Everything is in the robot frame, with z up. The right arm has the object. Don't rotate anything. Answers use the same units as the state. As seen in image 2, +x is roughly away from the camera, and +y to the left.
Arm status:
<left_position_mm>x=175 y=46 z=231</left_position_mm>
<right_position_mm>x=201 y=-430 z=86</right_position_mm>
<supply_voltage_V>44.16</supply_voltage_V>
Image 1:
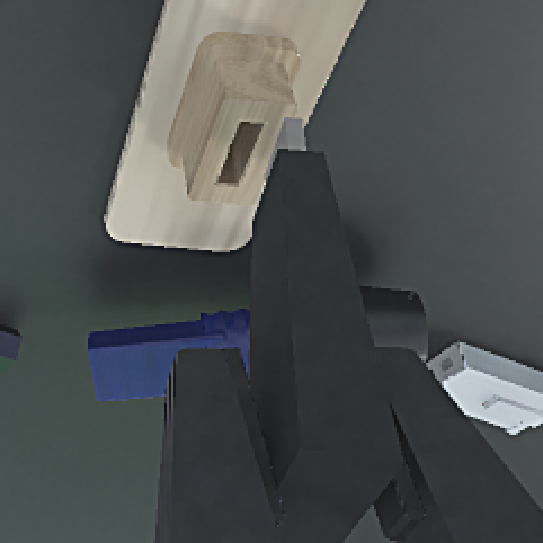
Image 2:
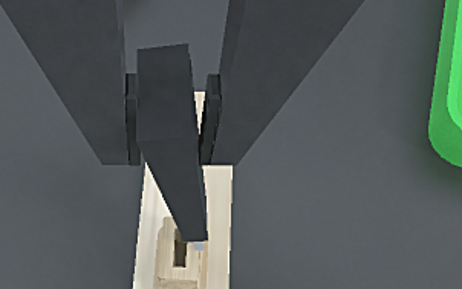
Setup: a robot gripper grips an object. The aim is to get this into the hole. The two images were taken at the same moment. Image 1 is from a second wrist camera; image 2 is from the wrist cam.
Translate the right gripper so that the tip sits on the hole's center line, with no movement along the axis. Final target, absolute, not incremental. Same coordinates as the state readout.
x=198 y=-425 z=86
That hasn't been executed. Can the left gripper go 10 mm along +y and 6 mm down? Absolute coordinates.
x=175 y=56 z=225
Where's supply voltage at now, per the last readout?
44.16 V
